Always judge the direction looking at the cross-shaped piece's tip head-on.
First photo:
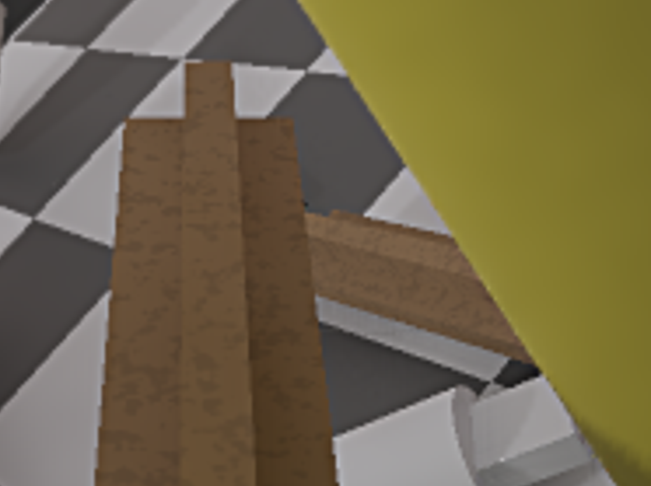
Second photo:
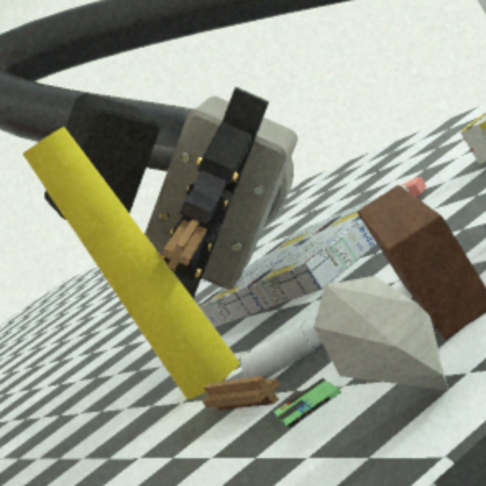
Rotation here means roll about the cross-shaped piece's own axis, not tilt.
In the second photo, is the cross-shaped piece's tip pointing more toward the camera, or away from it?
toward
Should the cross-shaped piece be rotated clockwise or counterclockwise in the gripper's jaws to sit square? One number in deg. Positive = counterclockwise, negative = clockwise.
-0.3
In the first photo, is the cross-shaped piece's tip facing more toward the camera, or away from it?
away
